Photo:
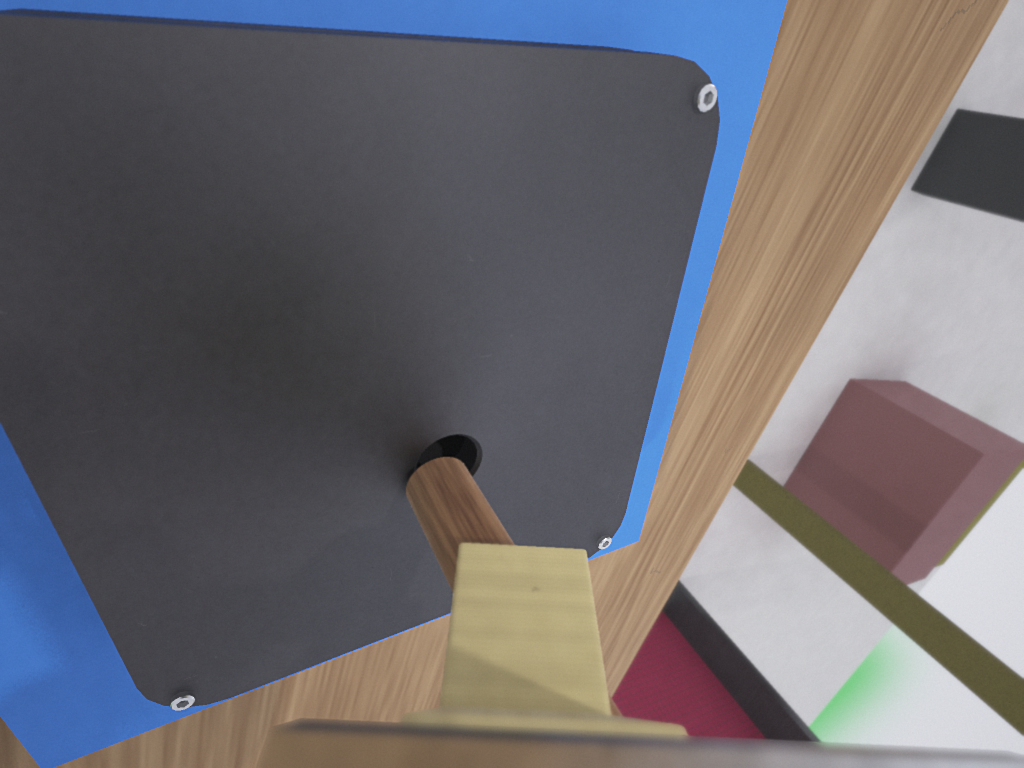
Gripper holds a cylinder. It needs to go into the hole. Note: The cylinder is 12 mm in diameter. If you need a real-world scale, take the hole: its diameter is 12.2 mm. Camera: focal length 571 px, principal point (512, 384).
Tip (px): (437, 483)
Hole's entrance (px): (448, 464)
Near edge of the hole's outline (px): (437, 443)
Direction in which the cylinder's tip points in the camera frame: [-0.45, -0.52, 0.73]
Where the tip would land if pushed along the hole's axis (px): (433, 477)
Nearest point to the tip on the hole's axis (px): (452, 470)
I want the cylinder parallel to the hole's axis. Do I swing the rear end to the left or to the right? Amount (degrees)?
0°
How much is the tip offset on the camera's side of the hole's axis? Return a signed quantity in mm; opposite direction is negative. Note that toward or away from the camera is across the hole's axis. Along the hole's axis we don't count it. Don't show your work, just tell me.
-0.8
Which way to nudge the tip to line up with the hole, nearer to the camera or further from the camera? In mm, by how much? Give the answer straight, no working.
0.8 mm nearer
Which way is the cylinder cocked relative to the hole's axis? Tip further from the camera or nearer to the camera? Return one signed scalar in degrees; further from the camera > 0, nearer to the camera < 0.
-1
